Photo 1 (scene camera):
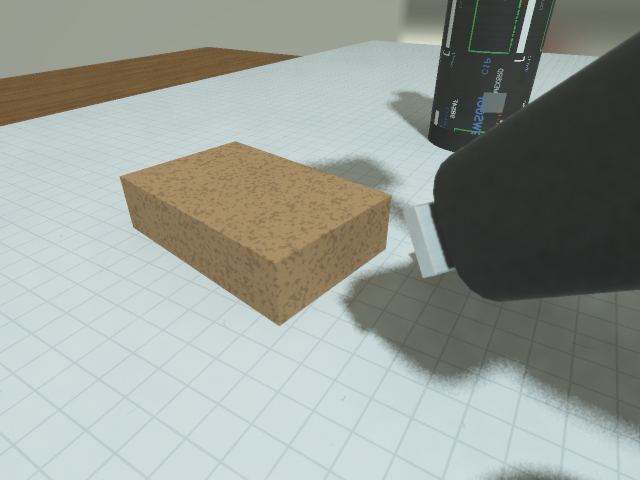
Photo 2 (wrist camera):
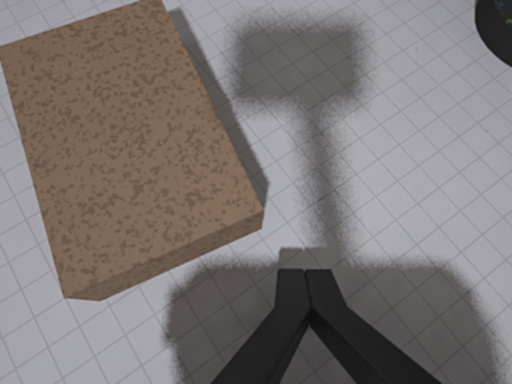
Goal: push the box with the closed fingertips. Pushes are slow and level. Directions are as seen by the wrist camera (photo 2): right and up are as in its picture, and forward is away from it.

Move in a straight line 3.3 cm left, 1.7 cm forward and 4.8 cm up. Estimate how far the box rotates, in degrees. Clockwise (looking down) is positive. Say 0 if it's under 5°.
-15
